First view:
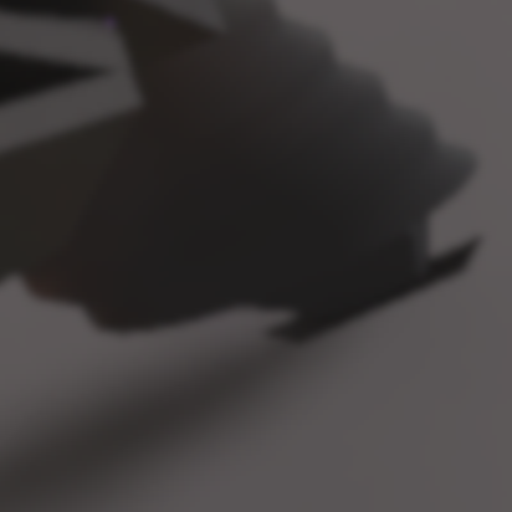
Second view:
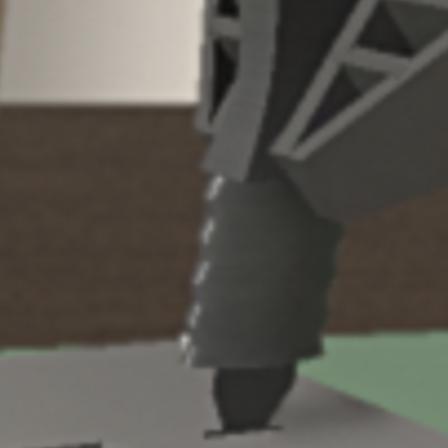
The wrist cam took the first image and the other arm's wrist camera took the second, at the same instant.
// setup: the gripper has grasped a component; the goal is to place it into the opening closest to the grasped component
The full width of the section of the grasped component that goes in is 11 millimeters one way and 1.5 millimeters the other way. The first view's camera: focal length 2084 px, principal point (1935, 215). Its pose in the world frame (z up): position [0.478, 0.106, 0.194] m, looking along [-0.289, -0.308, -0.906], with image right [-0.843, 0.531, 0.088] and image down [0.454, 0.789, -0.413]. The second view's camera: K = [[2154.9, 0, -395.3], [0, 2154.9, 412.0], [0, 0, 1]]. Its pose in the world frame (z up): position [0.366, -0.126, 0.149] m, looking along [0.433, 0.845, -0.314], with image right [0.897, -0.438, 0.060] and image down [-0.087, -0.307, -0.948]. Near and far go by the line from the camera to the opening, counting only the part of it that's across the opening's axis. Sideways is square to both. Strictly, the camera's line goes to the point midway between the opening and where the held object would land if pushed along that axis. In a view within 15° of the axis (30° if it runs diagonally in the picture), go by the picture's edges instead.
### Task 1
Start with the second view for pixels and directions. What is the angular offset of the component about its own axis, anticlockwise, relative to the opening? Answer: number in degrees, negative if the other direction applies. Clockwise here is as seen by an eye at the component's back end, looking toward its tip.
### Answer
0
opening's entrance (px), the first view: (378, 295)
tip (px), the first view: (376, 294)
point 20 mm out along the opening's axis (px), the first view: (118, 128)
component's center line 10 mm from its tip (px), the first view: (258, 217)
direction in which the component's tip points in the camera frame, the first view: [-0.09, 0.41, 0.91]
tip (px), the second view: (241, 429)
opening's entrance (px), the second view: (241, 430)
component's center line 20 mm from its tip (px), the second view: (272, 237)
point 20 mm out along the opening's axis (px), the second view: (272, 238)
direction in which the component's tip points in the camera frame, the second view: [-0.06, 0.95, 0.31]
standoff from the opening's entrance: 0.2 mm
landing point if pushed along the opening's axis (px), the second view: (241, 430)
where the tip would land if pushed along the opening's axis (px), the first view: (378, 295)
